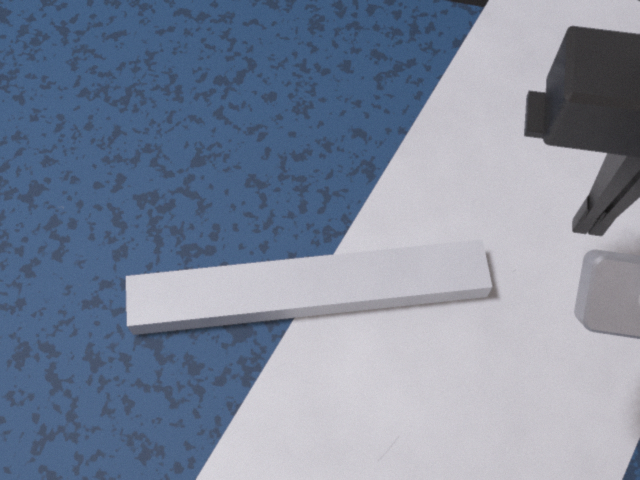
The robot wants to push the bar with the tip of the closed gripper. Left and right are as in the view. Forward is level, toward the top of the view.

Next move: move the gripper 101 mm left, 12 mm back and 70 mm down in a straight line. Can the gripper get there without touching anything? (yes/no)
no
